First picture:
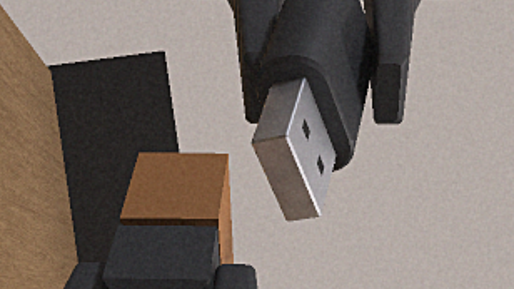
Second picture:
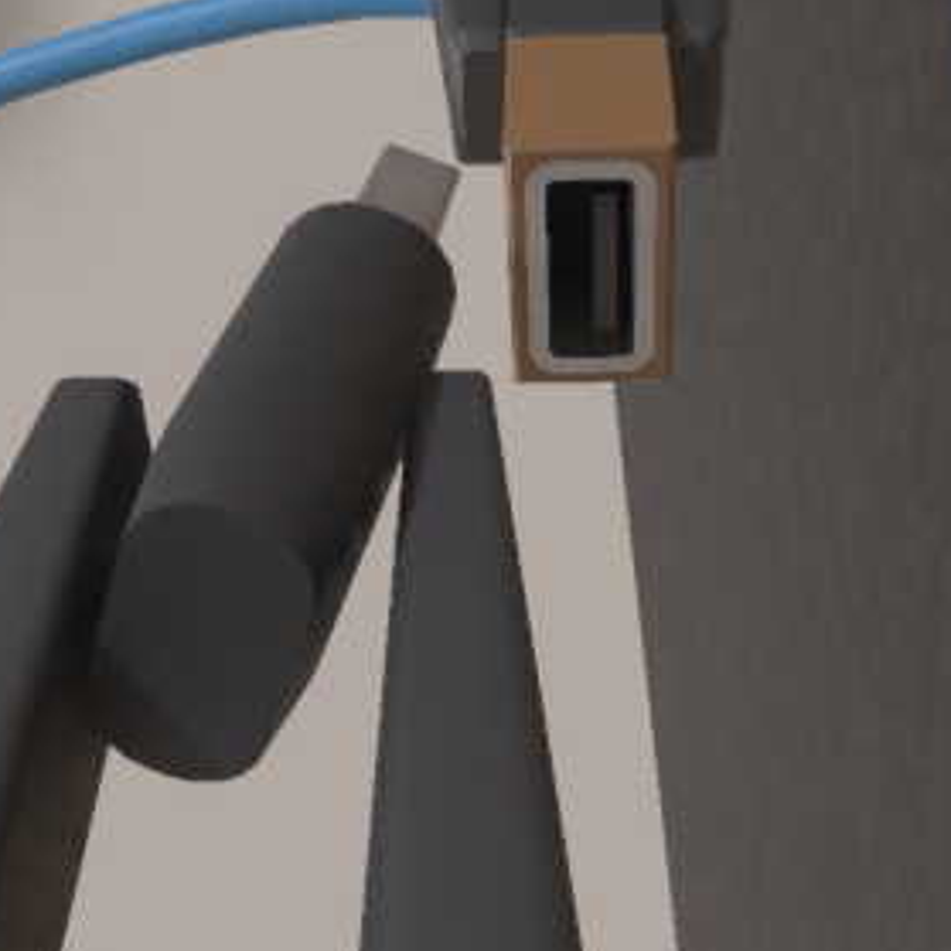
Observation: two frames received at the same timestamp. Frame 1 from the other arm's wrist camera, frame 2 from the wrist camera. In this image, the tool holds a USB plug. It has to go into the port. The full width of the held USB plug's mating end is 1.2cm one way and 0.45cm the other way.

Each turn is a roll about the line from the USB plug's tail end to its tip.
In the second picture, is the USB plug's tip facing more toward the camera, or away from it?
away
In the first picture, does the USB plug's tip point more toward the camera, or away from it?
toward
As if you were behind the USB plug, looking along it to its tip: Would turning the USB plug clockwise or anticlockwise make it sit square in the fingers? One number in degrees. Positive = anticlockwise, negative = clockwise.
20
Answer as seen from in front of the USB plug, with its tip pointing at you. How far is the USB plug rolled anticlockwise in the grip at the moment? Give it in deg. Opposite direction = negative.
20
